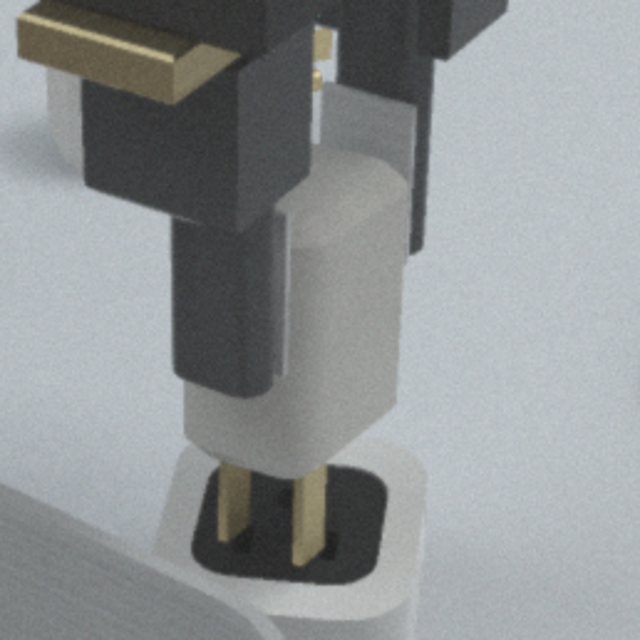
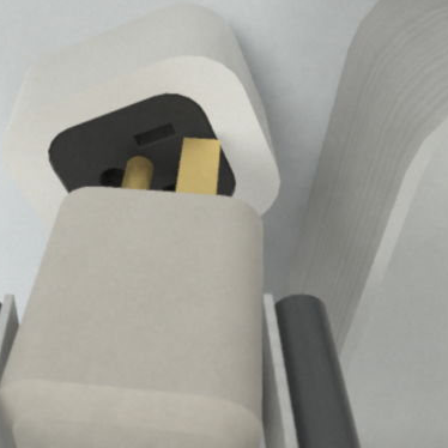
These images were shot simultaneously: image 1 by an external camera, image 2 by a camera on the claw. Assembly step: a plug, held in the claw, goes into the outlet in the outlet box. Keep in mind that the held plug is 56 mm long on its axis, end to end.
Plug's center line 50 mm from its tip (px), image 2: [131, 420]
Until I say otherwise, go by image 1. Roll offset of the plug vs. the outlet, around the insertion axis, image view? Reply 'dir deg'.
cw 23.3
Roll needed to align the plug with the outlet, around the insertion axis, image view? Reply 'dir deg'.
ccw 23.3
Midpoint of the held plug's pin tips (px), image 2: [172, 167]
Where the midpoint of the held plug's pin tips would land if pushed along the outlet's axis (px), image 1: [288, 543]
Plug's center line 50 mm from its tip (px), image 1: [296, 217]
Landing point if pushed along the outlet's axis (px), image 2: [172, 159]
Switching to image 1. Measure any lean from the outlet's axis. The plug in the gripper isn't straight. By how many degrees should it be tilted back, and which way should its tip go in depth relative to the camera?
7.3°, tip away from the camera
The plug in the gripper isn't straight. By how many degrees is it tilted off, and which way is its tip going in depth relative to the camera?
7.3°, tip toward the camera
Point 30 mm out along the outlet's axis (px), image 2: [138, 290]
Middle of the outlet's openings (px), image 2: [143, 171]
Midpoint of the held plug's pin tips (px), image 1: [288, 531]
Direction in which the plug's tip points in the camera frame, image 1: [-0.02, 0.85, 0.52]
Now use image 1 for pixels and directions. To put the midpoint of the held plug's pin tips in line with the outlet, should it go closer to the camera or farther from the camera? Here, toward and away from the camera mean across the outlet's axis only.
Farther
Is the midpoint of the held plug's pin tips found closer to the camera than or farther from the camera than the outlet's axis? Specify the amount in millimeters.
Closer, 6.0 mm
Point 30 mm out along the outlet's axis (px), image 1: [295, 352]
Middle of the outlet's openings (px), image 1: [291, 519]
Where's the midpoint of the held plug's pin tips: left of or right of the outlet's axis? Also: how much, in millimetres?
Left, 0.4 mm
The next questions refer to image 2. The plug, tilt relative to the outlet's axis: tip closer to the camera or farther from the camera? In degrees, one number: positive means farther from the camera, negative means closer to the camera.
-3.6
